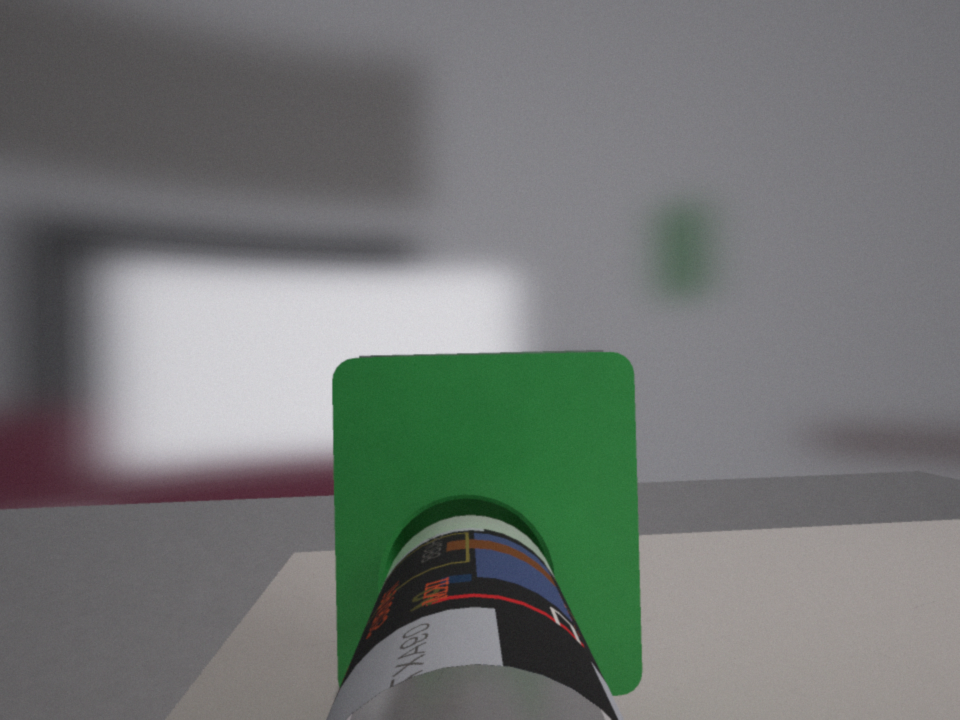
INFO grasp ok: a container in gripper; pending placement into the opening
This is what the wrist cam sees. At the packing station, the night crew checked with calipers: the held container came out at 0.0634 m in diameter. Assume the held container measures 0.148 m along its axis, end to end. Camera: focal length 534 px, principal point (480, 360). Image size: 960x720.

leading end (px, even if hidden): (470, 602)
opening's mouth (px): (466, 583)
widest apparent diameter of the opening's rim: 167 px
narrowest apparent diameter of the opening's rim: 165 px
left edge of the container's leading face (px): (388, 600)
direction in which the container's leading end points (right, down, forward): [-0.03, 0.06, 1.00]
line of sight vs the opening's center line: 22°
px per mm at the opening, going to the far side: 2.6
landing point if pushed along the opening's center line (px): (470, 588)
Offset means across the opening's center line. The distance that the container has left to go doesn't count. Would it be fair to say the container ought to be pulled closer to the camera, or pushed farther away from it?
pulled
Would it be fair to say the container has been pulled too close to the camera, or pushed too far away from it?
pushed
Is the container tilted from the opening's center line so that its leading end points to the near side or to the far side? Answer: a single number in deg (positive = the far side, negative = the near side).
3
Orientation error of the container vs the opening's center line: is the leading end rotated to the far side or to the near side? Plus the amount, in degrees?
3° to the far side
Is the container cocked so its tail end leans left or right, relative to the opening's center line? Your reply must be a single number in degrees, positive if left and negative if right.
-1
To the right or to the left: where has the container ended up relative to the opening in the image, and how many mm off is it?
To the right, 2 mm
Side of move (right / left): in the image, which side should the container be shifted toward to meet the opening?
Left
